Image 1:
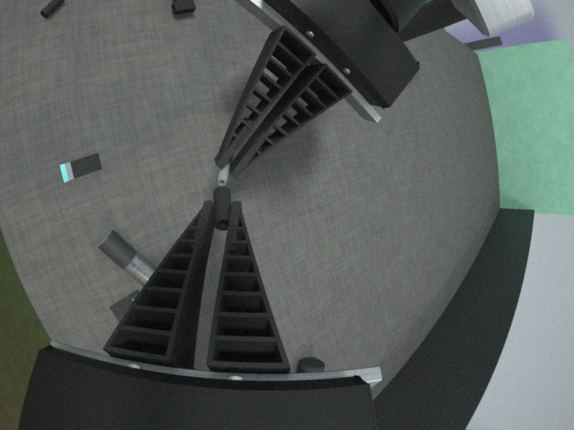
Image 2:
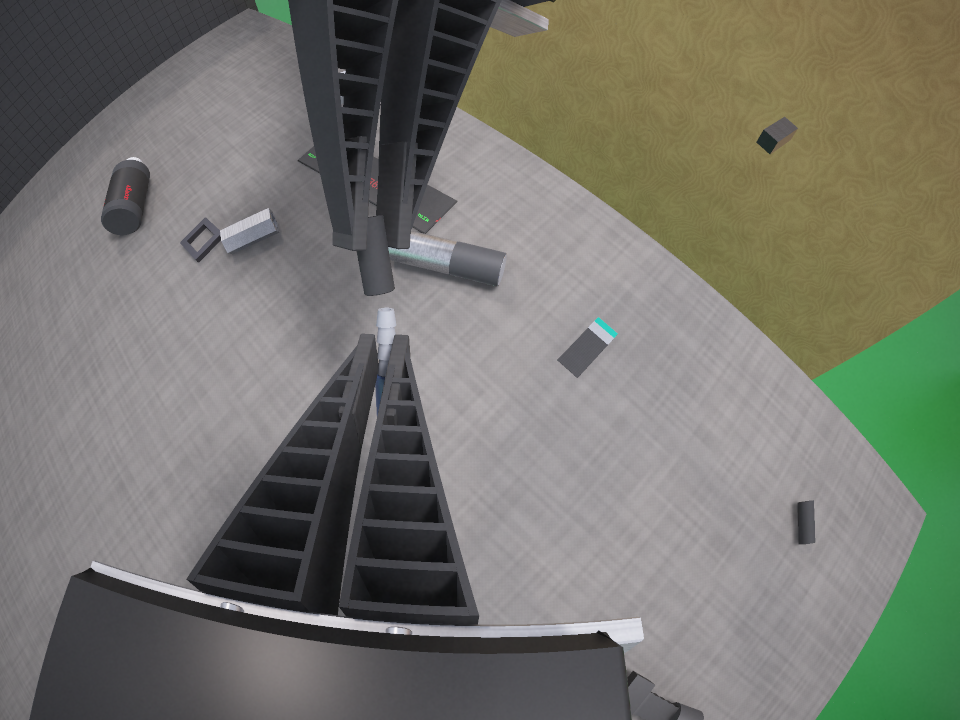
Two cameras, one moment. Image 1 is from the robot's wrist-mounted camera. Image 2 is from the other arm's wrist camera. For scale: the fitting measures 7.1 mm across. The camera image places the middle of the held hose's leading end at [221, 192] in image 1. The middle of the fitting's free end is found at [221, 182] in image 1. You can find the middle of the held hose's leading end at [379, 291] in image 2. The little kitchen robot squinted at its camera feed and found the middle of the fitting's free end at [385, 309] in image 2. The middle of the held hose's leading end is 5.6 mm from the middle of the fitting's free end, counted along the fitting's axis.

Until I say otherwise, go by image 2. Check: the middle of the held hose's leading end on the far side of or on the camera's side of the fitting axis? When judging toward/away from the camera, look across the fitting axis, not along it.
Far side
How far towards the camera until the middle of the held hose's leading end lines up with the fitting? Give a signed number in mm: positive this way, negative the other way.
3.0
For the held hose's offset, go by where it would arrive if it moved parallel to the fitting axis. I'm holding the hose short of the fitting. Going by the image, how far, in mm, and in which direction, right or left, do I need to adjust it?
2.1 mm, right
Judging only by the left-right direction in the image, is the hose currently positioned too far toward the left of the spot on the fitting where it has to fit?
Yes
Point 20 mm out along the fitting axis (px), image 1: [218, 203]
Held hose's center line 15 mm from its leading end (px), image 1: [222, 210]
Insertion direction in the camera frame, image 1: [-0.07, -0.69, 0.72]
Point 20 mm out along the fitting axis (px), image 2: [385, 251]
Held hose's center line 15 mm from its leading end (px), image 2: [372, 249]
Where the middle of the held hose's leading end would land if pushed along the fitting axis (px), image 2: [380, 307]
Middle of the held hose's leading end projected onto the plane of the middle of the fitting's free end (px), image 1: [222, 187]
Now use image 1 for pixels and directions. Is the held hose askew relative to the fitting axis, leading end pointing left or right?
Left
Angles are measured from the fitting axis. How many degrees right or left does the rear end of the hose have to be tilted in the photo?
9° left.
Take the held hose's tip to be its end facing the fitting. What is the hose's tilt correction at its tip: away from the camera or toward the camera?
The tip needs 4° away from the camera.
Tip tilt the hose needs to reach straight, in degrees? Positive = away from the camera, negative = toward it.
+4°
